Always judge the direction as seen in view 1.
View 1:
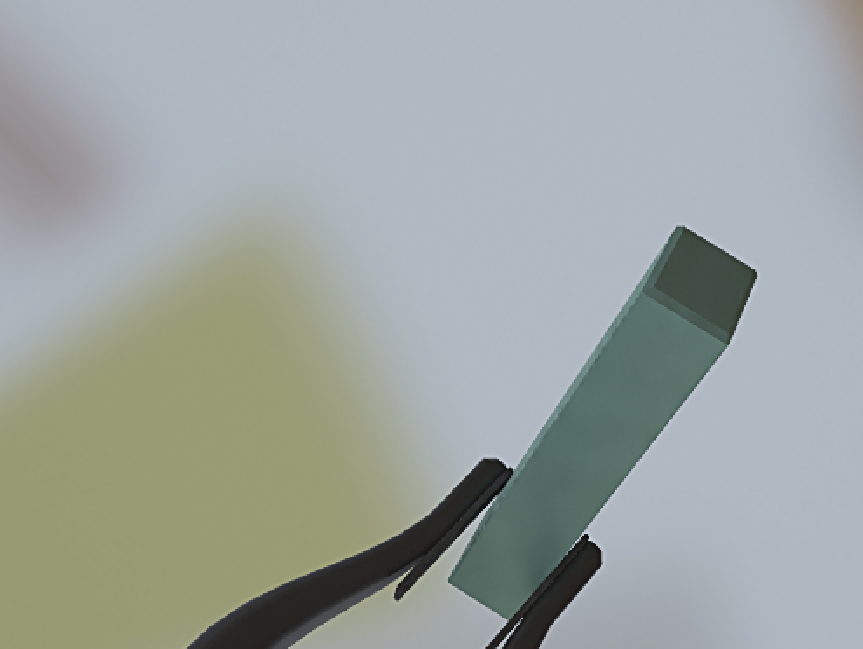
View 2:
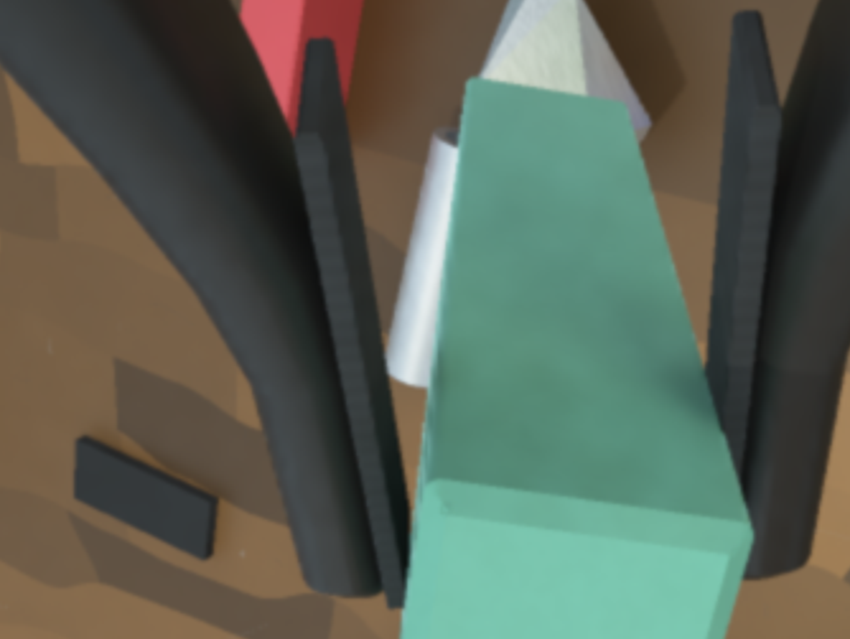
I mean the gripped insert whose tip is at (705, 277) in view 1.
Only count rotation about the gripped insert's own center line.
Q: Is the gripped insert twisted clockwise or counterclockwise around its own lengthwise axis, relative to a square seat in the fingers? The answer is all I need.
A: Counterclockwise

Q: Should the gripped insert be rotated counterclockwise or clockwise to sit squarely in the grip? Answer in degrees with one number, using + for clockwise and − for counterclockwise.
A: 12
